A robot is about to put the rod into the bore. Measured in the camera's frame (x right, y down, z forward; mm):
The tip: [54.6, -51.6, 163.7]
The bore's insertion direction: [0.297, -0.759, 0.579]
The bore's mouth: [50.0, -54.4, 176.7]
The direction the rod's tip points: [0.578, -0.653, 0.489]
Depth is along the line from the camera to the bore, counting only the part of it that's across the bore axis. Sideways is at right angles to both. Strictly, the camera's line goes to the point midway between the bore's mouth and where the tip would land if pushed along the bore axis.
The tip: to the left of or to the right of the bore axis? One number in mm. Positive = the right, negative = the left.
8.0
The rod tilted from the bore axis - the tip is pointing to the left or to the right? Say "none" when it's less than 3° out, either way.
right
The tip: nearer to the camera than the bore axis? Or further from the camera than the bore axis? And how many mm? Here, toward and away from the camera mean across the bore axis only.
nearer, 8.2 mm
